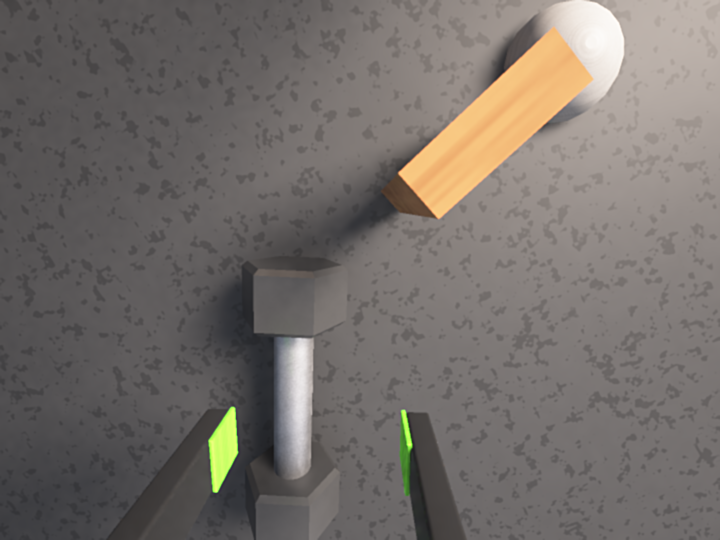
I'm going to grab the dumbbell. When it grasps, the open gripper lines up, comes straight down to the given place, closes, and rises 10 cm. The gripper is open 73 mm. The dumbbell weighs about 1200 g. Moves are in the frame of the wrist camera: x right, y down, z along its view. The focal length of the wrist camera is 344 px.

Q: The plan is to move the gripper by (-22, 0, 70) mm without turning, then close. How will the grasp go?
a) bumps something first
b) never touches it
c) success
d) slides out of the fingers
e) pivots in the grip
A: c

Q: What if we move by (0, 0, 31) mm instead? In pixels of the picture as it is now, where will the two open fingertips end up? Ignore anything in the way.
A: (257, 403) and (393, 405)
